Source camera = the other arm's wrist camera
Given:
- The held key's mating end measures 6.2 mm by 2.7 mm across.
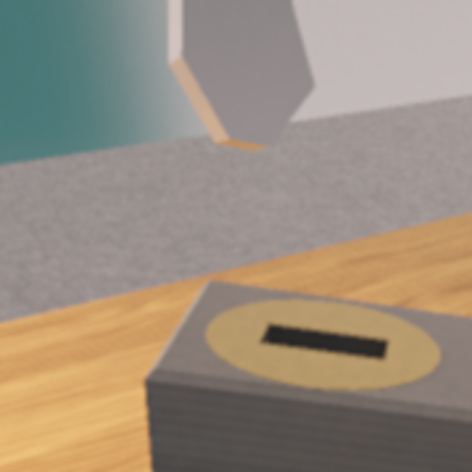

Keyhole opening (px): (326,342)
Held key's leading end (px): (241,145)
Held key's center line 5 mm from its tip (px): (244,27)
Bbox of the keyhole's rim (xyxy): [259, 324, 389, 361]
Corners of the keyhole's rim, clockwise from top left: (268,324), (389,340), (385,361), (259,344)
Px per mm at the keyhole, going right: 19.2
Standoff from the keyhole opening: 9 mm
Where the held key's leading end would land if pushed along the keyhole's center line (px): (245,330)

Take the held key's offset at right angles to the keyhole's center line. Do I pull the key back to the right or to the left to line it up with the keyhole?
right

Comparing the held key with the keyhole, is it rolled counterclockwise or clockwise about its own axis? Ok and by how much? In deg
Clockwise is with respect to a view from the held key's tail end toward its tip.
Counterclockwise, 24°

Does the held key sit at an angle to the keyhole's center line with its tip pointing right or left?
Left

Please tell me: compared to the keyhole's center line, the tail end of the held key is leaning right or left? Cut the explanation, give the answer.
Right

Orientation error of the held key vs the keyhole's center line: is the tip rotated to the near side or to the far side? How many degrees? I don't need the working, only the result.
Near side, 19°
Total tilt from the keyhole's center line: 20°
